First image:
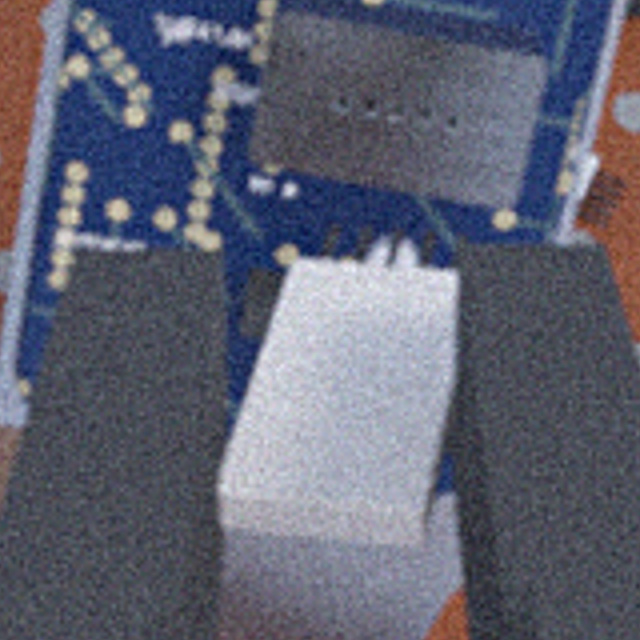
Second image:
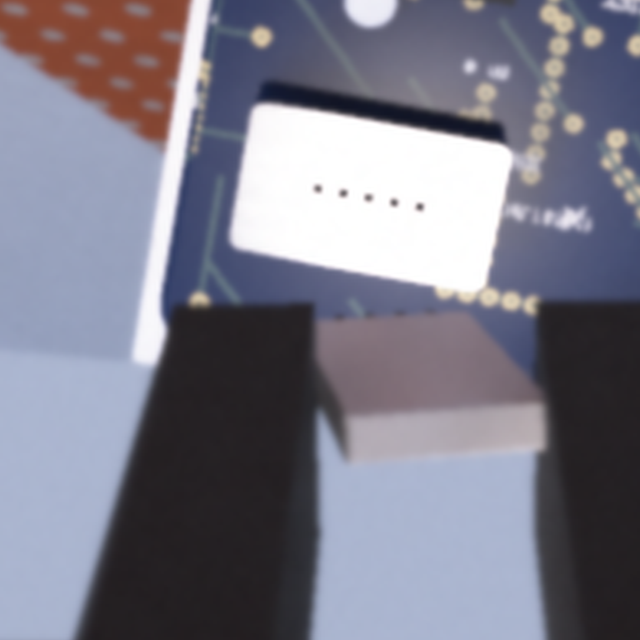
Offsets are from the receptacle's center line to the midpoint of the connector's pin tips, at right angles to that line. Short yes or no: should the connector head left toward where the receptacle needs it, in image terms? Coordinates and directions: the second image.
Yes

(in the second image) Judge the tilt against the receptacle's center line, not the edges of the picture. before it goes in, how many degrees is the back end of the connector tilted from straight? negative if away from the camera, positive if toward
+12°

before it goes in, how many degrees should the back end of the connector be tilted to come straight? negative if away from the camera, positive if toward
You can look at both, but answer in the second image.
-12°

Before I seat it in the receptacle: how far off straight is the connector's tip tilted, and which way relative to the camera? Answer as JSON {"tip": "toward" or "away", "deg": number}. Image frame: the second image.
{"tip": "away", "deg": 12}

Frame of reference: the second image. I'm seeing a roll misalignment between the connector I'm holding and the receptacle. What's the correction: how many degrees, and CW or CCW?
11° CW

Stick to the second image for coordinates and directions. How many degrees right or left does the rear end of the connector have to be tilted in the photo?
10° left.

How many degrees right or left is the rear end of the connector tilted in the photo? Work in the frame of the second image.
10° right.

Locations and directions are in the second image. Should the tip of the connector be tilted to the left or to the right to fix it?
The tip should be tilted to the right.
